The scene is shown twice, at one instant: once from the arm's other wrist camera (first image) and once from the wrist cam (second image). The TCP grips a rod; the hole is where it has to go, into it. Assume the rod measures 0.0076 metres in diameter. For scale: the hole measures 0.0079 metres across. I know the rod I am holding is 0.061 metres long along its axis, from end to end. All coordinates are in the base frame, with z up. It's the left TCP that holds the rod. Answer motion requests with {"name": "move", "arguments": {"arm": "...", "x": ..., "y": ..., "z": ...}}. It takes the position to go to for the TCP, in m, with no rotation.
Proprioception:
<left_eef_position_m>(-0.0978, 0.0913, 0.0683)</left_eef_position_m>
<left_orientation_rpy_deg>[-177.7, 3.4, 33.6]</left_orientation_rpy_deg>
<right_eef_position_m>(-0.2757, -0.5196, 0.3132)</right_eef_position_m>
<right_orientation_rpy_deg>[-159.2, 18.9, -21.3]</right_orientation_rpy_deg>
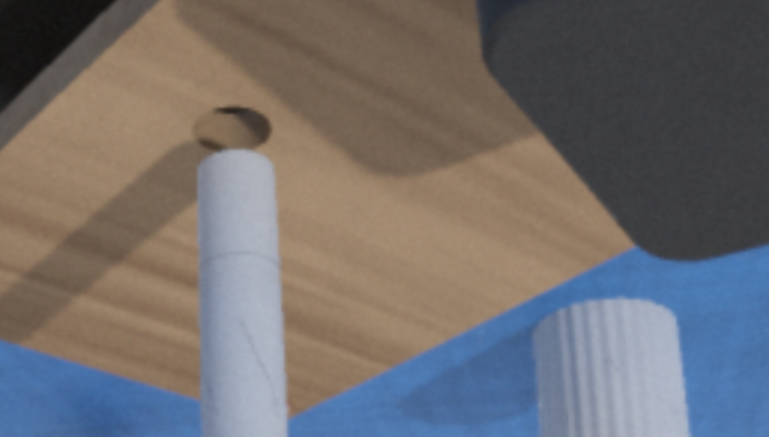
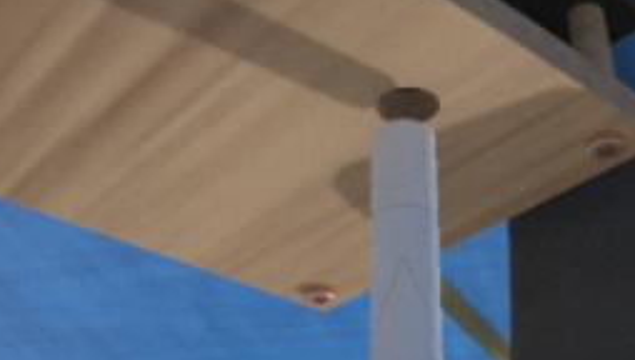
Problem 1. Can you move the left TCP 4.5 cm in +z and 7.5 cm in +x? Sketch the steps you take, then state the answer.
Now at (-0.0978, 0.0913, 0.0683)
Move by (0.0750, 0.0000, 0.0450)
x: -0.0978 + 0.0750 = -0.0228
y: 0.0913 + 0.0000 = 0.0913
z: 0.0683 + 0.0450 = 0.1133
Answer: {"name": "move", "arguments": {"arm": "left", "x": -0.0228, "y": 0.0913, "z": 0.1133}}
